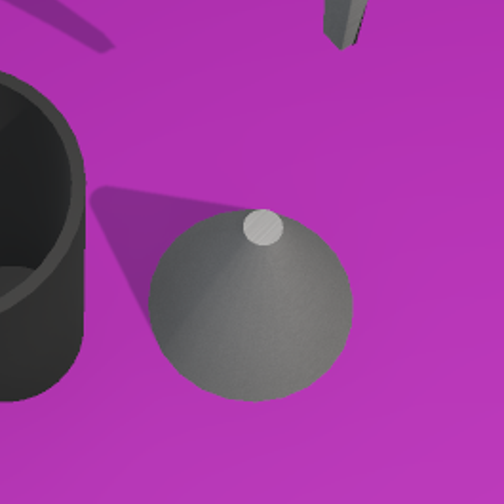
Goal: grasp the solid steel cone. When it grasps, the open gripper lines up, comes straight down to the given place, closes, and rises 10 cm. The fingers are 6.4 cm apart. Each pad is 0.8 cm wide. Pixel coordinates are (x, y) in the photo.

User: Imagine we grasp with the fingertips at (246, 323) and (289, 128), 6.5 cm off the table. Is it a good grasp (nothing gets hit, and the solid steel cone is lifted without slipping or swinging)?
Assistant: No
